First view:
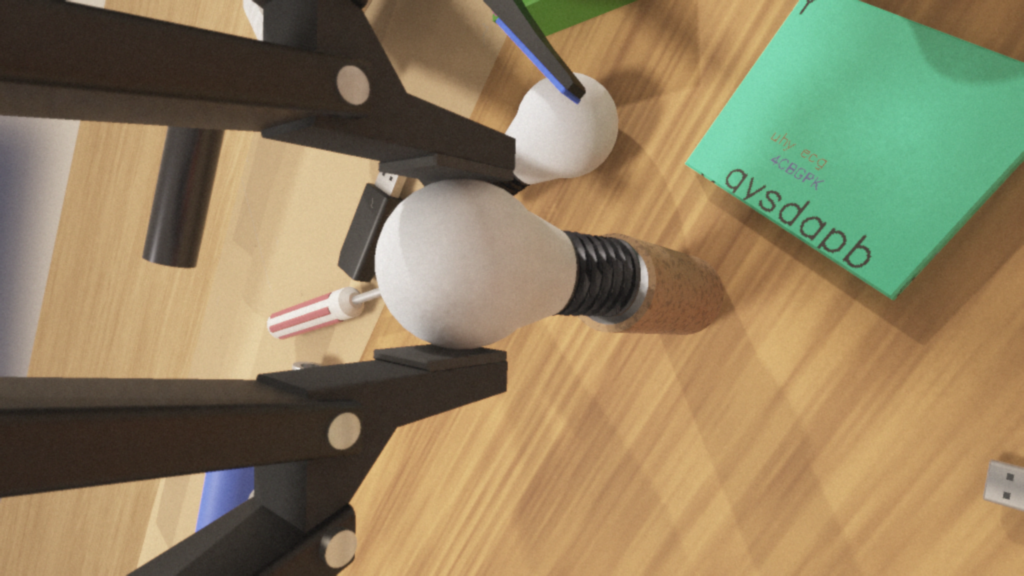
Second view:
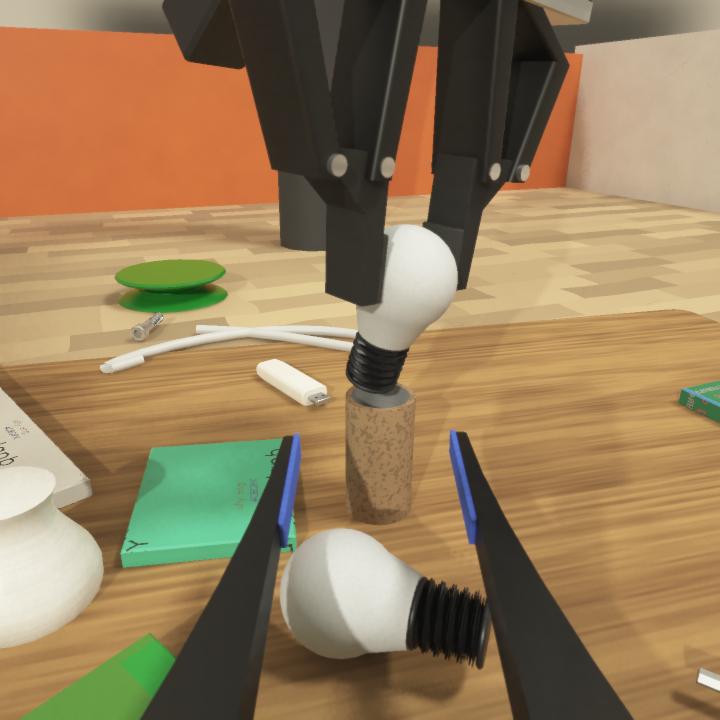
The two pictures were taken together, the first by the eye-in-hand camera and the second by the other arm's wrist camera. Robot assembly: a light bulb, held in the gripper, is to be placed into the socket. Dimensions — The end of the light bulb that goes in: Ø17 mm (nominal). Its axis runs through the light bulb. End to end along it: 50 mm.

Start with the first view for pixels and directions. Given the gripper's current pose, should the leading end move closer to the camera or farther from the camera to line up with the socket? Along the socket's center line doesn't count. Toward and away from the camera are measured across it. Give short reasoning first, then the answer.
The first view: leading end at [614, 277], socket at [609, 282]
The second view: leading end at [370, 377], socket at [380, 395]
Let g be the gap along the axis, d the offset away from the first view's camera, and s the offset downward in the first view
s ≈ -1.2 mm
In the first view it looks -0.9 mm out along the axis: 0.5 g + 0.87 d + 0.01 s = -0.9
In the second view it looks 5.3 mm out along the axis: 0.9 g - 0.33 d + 0.27 s = 5.3
Solving: g = 4.9 mm, d = -3.8 mm
Answer: farther
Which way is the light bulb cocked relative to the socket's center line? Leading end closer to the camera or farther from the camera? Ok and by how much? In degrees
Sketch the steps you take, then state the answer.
Leading end at [614, 277]
50 mm back along its center line: [384, 257]
If it were straight, that would be at [442, 246]
The difference has a component of 68.9 px farther from the camera
At about 4.36 px/mm, that's 68.9 / 4.36 = 15.8 mm
Its back end leans asin(15.8 / 50) = 18° that way, so its leading end points closer to the camera
Answer: closer, 18°
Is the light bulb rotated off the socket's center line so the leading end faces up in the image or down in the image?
up
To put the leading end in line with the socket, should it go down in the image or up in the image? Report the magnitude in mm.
down, 1.2 mm
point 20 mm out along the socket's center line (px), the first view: [557, 274]
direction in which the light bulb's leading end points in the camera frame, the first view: [0.84, 0.05, 0.54]
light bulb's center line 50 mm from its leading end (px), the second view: [419, 232]
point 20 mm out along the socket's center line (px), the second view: [382, 334]
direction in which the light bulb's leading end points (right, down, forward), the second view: [-0.25, 0.79, 0.56]
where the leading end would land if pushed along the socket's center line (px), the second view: [370, 391]
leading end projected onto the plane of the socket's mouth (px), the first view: [625, 279]
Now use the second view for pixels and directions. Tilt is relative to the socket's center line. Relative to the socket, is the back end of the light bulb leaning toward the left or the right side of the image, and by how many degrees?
Toward the right side, 15 degrees
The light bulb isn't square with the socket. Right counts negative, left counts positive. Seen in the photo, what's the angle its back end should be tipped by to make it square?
15°
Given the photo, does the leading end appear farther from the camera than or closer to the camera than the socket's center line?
farther
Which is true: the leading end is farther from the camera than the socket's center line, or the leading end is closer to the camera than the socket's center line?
farther
